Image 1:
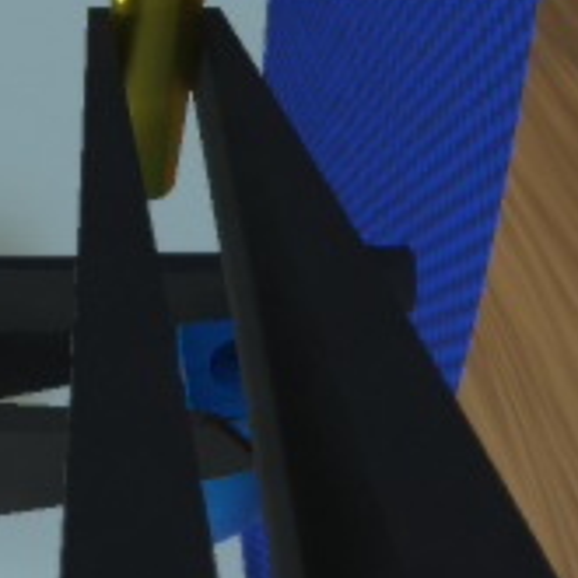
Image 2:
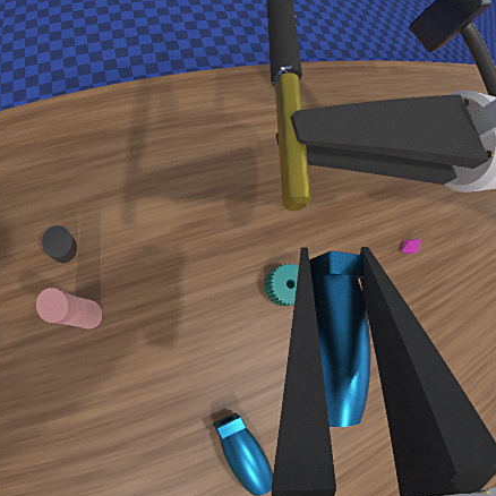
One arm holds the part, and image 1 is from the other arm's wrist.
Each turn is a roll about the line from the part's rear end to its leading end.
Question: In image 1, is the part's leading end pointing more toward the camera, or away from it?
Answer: toward

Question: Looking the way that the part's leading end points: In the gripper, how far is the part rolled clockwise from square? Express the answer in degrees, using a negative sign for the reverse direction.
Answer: 27

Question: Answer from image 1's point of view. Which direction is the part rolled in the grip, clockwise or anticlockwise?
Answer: anticlockwise

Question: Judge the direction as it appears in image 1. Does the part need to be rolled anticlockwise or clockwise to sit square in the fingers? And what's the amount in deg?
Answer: clockwise, 27 degrees

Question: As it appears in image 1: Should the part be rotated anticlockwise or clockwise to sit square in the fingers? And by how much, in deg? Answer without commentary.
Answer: clockwise, 27 degrees
